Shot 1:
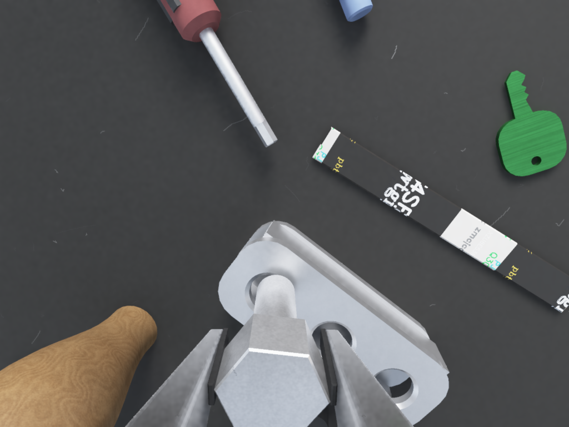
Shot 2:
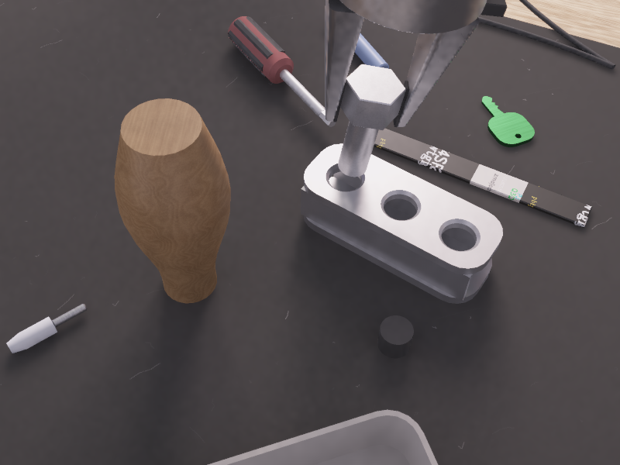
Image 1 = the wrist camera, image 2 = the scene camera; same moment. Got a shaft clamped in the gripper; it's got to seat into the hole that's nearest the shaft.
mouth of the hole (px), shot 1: (268, 295)
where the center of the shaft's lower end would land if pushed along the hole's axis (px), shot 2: (351, 171)
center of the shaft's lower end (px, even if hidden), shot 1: (275, 290)
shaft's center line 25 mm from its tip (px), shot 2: (361, 135)
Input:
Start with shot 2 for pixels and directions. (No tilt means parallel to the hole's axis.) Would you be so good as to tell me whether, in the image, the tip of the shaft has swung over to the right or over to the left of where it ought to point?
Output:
It has swung 7.6° over to the left.
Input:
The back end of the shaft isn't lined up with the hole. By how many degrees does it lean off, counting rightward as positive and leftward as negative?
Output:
+7.6°
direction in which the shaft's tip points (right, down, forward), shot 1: [-0.01, -0.24, 0.97]
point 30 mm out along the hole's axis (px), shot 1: (254, 335)
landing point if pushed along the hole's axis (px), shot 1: (276, 287)
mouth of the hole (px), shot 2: (345, 176)
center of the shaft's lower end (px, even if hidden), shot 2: (351, 168)
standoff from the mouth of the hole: 2 mm
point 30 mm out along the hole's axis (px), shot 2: (348, 137)
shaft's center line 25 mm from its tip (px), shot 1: (274, 322)
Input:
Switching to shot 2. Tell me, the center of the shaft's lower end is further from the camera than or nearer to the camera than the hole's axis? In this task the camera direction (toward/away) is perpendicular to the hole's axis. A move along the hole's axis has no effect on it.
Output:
further
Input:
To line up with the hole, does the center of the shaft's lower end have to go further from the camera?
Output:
no
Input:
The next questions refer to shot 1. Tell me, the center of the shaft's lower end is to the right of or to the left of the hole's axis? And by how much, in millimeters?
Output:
2 mm right
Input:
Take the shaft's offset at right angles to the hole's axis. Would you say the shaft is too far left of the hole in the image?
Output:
No
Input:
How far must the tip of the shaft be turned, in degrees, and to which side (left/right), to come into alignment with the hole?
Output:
7.3 degrees, right
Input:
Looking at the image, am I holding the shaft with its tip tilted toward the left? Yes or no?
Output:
Yes
